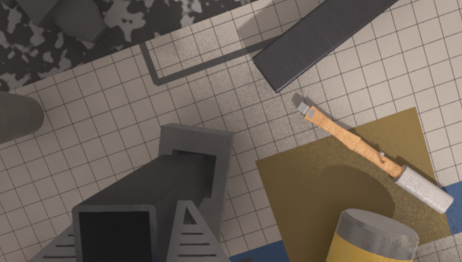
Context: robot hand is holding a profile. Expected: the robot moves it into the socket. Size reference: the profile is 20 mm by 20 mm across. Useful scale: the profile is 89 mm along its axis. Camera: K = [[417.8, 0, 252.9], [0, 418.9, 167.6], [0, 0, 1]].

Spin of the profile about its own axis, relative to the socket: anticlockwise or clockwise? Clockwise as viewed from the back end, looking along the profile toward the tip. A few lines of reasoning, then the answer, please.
Across its tip, its midline runs from (181, 154) to (183, 198)
Matched to the socket, that would run from (184, 154) to (179, 198)
So it's rolled about 9° anticlockwise
=> Anticlockwise
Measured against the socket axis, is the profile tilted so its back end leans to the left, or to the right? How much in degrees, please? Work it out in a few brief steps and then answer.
Tip at (182, 176)
50 mm back along its center line: (155, 204)
If it were straight, that would be at (155, 204)
The difference has a component of 0.0 px to the right
At about 3.02 px/mm, that's 0.0 / 3.02 = 0.0 mm
Its back end leans asin(0.0 / 50) = 0° that way
=> 0 degrees
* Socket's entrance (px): (191, 174)
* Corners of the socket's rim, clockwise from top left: (172, 149), (216, 155), (211, 198), (167, 192)
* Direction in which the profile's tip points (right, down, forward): [0.01, -0.17, 0.99]
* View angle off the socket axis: 14 degrees
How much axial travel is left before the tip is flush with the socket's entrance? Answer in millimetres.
Unclear when looking along the axis: probably 0 to 17 mm. A look from the side would help.
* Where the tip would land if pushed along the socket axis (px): (185, 172)
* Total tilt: 0 degrees
